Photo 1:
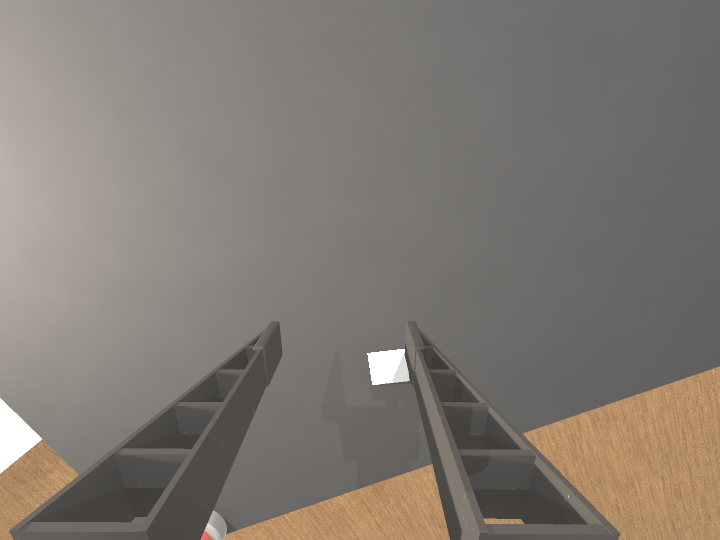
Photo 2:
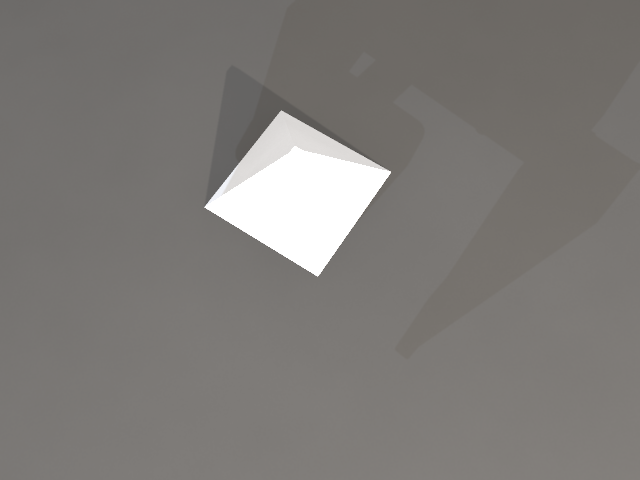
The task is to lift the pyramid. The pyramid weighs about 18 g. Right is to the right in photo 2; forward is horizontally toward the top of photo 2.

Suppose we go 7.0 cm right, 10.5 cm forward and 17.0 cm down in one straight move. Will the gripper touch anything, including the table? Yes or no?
Yes
